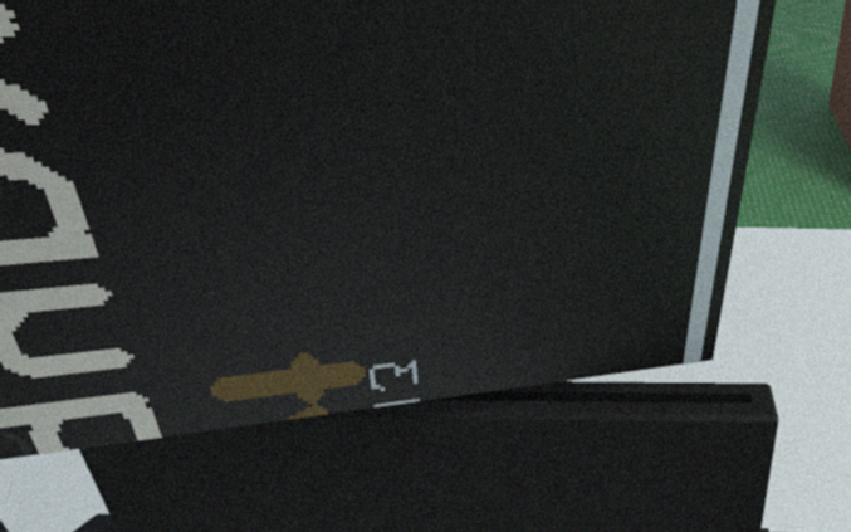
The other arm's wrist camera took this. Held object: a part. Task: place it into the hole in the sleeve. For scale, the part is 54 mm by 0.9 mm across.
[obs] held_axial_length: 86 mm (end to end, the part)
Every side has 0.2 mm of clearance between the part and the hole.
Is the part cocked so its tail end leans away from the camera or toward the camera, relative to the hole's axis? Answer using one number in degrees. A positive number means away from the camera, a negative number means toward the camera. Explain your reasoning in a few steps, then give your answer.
Tip at (387, 403)
20 mm back along its center line: (356, 157)
If it were straight, that would be at (341, 152)
The difference has a component of 5.6 px toward the camera
At about 5.84 px/mm, that's 5.6 / 5.84 = 1.0 mm
Its tail end leans asin(1.0 / 20) = 3° that way, so its tip points away from the camera
Answer: -3
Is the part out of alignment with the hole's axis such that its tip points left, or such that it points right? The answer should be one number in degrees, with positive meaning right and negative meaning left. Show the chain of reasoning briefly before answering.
Tip at (387, 403)
20 mm back along its center line: (356, 157)
If it were straight, that would be at (341, 152)
The difference has a component of 15.0 px right
At about 16.49 px/mm, that's 15.0 / 16.49 = 0.9 mm
Its tail end leans asin(0.9 / 20) = 3° that way, so its tip points left
Answer: -3
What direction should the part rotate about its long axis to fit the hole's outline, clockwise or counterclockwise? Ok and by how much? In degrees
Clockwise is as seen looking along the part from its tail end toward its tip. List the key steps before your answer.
Across its tip, its midline runs from (6, 456) to (695, 360)
Matched to the hole, that would run from (48, 385) to (718, 421)
So it's rolled about 18° counterclockwise
Answer: 18 deg clockwise
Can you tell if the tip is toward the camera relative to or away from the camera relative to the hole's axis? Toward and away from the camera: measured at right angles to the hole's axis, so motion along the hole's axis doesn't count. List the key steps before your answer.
Tip at (387, 403), hole at (424, 395)
Gap along the axis ≈ 2.6 mm
Pushed straight in, it lands at (392, 430)
Its miss has a component of 28.6 px toward the camera
Scale that way ≈ 7.51 px/mm
Offset = 28.6 / 7.51 = 3.8 mm
Answer: toward
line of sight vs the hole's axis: 54 deg
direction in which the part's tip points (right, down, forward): [-0.06, 0.79, 0.61]
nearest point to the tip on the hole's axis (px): (420, 369)
